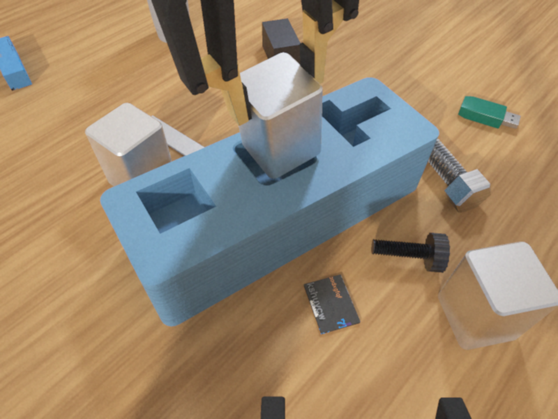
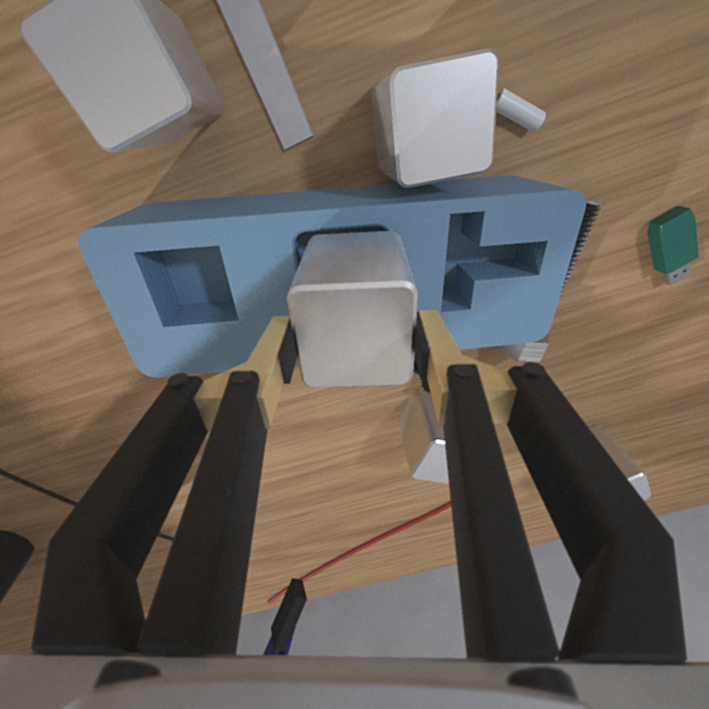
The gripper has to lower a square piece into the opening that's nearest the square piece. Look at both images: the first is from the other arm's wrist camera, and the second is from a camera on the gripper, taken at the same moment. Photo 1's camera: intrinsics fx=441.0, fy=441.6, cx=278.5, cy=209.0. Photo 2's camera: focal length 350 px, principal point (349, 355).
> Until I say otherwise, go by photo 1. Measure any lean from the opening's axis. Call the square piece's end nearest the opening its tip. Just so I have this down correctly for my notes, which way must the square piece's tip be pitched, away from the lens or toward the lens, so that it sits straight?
Toward
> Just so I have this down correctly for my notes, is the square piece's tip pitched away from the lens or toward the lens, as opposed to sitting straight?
Away
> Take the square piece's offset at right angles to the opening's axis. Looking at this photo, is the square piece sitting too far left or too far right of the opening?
It's sitting too far right.
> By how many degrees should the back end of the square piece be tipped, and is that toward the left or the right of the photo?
4°, toward the right.
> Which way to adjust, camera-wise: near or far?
Near.
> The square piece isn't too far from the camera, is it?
Yes, it is.
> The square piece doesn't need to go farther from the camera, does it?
No, it doesn't.
